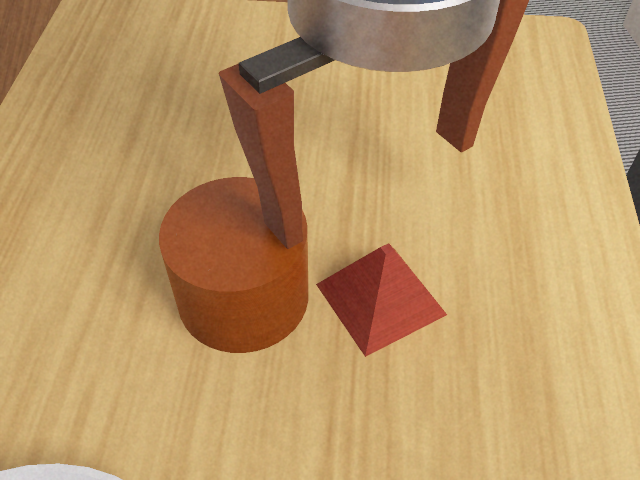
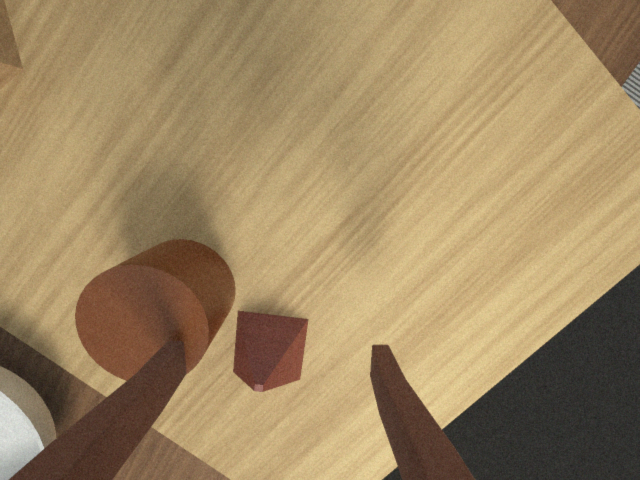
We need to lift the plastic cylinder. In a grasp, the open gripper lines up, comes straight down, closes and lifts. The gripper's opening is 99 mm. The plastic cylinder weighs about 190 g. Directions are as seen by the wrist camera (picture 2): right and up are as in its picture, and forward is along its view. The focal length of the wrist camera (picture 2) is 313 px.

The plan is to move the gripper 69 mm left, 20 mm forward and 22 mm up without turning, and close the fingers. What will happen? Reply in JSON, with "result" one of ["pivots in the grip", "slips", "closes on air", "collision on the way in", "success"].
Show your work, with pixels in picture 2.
Open fingertips: [83, 307] and [250, 310]
Their height above the table: 32 mm
Way in: clear.
The fingers overlap it by 23 mm from their tips.
Width at the pads: 69 mm
Once gripped, the pads press on it head-on.
Weight: about 190 g
Center of mass: [166, 305], 1 mm horizontally from the middle of where it's gripped
The pads can hold that.
Answer: {"result": "success"}

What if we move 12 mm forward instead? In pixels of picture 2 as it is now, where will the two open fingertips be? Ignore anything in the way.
[194, 350] and [367, 353]

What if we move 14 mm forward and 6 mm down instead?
[195, 359] and [366, 362]

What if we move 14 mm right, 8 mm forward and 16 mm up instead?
[216, 323] and [393, 326]

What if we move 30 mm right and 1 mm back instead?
[241, 358] and [427, 362]

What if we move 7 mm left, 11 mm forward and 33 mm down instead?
[180, 409] and [354, 411]

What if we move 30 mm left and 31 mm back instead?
[86, 384] and [314, 388]
